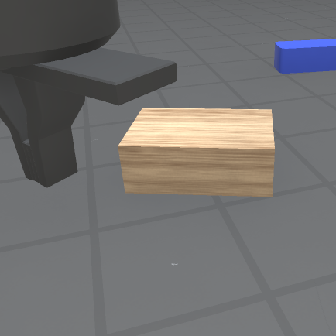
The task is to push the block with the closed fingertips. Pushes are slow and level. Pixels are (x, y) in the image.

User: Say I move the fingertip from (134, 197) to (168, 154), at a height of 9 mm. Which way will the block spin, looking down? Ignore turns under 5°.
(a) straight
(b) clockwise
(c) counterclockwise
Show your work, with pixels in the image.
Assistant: In the image, it goes mostly up.
The center of mass is at (202, 148). Projected to the push's height, it's at (202, 153).
The push's line passes left of the center of mass.
Pushing up, left of the center of mass, turns it clockwise.
Answer: b
